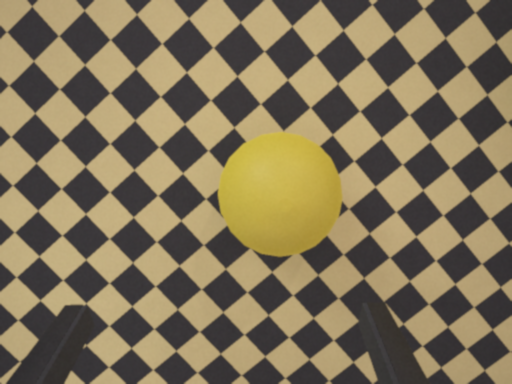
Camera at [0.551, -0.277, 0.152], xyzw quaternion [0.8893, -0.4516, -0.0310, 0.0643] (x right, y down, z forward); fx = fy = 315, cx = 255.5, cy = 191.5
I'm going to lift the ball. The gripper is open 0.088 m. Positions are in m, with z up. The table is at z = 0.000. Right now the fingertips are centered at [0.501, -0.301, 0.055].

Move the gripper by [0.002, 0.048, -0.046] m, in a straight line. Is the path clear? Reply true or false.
false
